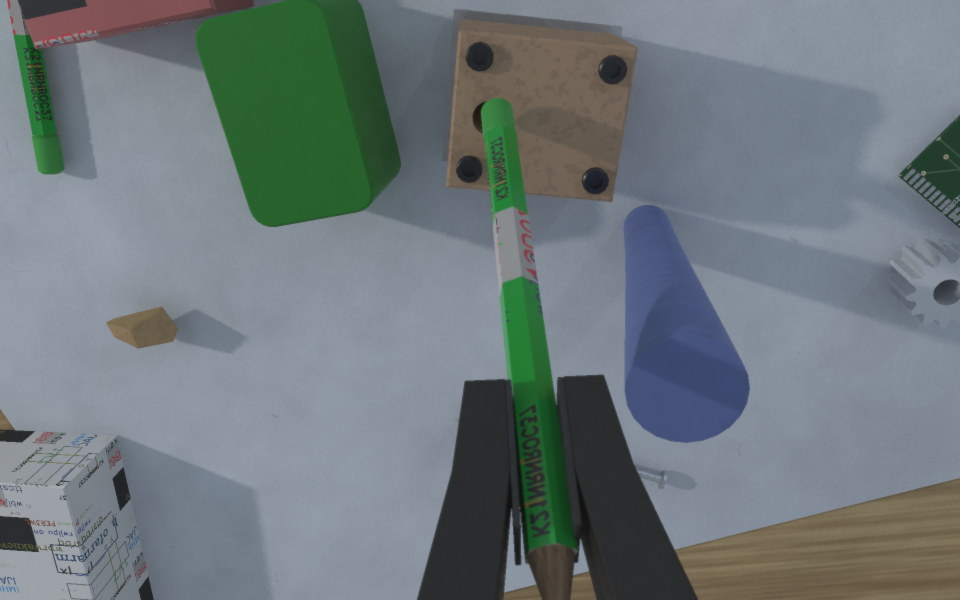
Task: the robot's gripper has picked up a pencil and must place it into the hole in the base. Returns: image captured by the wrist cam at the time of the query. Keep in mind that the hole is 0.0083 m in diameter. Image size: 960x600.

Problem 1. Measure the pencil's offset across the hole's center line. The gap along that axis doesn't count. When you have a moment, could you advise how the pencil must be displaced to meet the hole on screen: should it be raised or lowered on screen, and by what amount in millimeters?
Lowered, 3 mm

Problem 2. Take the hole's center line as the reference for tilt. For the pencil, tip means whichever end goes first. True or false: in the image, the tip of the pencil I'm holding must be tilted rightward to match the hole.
True

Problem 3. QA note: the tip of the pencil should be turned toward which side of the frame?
Right

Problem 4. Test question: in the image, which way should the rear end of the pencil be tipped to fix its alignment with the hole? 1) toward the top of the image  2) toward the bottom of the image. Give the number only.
1

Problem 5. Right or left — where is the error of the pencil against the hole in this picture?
Right

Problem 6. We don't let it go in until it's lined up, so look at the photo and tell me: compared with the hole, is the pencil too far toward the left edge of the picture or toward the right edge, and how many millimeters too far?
Toward the right edge, 2 mm

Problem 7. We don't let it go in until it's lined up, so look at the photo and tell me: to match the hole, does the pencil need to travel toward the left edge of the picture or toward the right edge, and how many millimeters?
Toward the left edge, 2 mm
